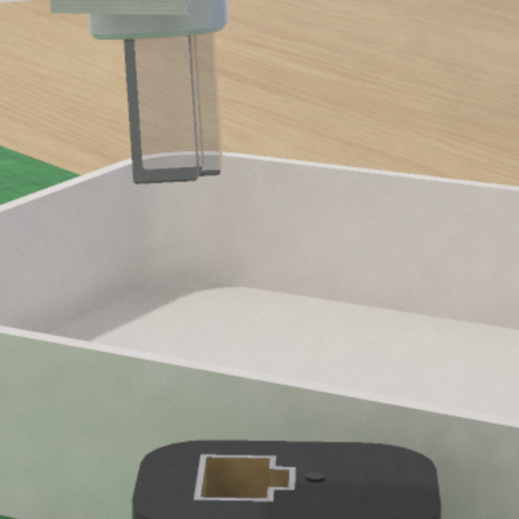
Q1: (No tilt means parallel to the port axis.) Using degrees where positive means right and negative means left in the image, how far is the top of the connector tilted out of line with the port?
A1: -3°
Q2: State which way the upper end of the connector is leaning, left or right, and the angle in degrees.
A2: Left, 3 degrees
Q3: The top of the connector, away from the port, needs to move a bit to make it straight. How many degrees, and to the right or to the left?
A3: 3° to the right
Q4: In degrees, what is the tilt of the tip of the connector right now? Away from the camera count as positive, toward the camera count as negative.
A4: -6°
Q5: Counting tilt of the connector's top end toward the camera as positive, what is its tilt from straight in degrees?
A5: -6°
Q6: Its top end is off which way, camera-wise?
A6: Away from the camera.
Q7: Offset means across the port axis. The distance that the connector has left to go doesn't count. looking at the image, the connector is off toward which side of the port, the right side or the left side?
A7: the left side
